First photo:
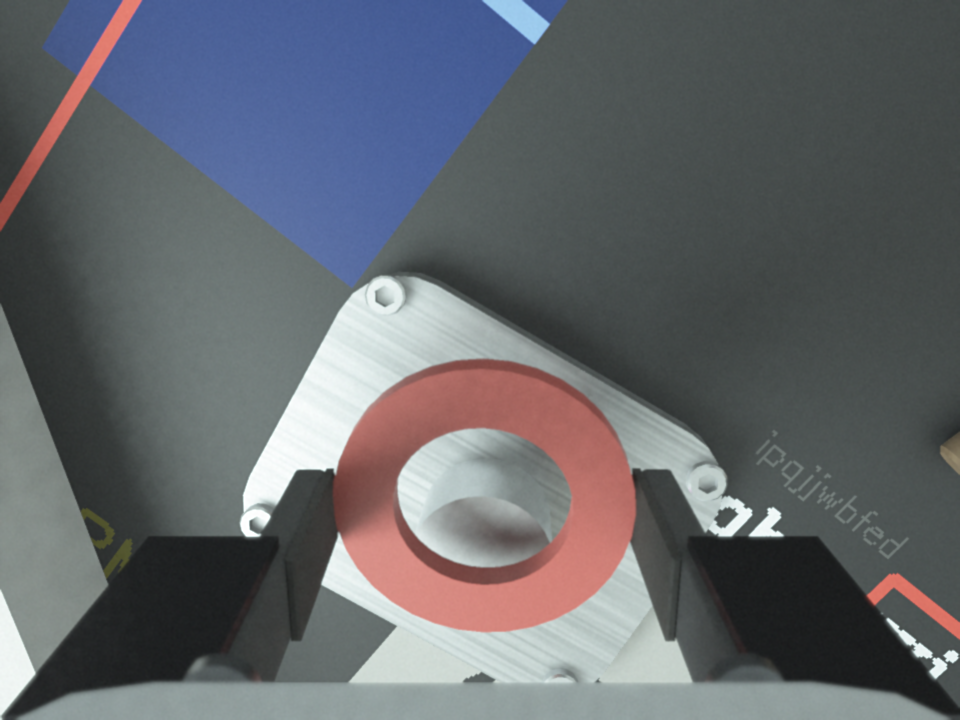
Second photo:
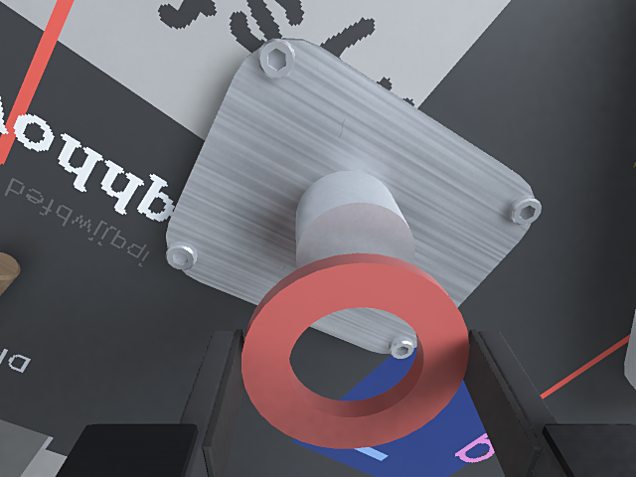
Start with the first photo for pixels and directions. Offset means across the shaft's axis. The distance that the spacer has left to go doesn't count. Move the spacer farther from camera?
Yes

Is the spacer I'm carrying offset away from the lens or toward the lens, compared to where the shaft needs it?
It's offset toward the lens.

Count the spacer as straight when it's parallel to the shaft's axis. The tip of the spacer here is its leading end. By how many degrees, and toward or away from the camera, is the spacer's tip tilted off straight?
7 degrees, toward the camera.

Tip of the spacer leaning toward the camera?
Yes

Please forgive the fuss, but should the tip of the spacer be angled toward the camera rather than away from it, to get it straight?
No
